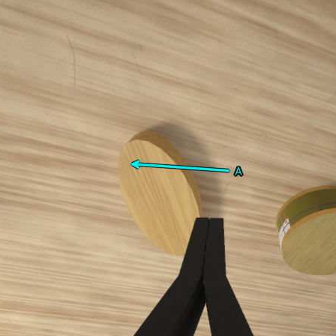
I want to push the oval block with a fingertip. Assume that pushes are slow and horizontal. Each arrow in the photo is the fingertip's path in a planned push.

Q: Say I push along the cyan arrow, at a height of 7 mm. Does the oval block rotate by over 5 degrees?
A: Yes.
